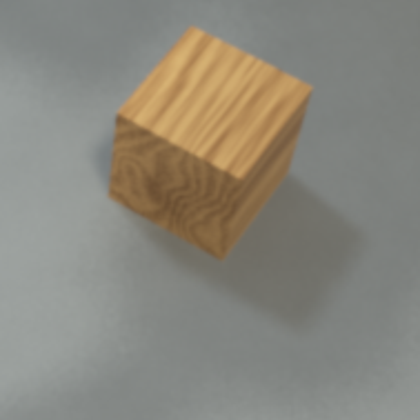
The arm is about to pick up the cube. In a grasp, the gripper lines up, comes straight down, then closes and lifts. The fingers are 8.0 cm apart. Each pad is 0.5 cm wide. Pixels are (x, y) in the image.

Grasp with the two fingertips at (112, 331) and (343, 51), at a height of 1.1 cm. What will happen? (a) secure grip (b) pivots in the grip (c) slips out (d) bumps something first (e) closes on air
a
